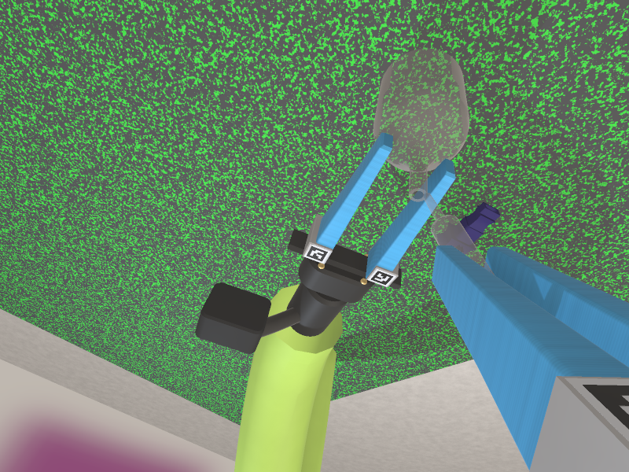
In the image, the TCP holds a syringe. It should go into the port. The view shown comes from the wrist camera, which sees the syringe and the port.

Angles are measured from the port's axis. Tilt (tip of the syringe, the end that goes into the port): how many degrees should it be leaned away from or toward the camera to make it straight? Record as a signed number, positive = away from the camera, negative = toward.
-2°
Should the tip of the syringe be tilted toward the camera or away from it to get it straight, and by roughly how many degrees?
Toward the camera, 2°
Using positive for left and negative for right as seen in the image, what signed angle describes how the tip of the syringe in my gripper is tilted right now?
20°
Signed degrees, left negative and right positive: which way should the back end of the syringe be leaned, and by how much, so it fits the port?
-20°
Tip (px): x=426, y=195
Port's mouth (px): x=417, y=195
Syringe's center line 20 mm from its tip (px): x=443, y=223
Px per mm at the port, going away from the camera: 1.6
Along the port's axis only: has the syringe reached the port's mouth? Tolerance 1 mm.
Yes
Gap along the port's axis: 0.8 mm
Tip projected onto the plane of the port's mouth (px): x=426, y=194
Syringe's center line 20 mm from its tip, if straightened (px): x=426, y=226
